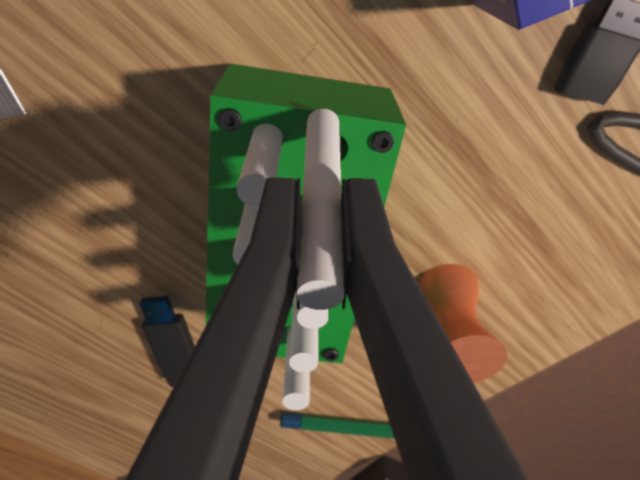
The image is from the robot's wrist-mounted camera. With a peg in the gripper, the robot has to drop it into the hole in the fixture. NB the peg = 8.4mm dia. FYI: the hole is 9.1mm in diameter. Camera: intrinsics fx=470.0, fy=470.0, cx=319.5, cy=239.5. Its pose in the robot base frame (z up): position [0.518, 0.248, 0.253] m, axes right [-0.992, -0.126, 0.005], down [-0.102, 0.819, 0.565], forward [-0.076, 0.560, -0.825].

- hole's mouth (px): [332, 148]
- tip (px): [323, 123]
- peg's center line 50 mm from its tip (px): [320, 261]
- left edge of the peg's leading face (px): [307, 123]
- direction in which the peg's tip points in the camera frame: [0.01, -0.70, 0.71]
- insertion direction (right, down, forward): [-0.01, -0.56, 0.83]
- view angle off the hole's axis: 23°
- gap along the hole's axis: 3 mm
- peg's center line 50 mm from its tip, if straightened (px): [325, 224]
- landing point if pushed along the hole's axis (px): [322, 118]

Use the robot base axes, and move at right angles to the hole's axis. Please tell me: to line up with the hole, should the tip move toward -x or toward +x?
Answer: -x

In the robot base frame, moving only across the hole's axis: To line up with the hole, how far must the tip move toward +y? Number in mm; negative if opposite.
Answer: 8

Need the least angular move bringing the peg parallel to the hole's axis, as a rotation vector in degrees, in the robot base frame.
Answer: [10, 0, 0]

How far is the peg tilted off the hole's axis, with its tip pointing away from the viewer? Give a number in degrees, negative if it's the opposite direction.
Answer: -10

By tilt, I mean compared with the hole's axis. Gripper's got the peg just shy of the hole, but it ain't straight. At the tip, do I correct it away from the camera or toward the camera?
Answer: Away

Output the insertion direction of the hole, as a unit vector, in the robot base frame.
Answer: [0.00, 0.00, -1.00]

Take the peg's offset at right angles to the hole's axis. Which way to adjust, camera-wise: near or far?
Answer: Far.

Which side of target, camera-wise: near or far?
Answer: Near.

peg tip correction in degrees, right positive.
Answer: -2

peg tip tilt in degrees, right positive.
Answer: 2
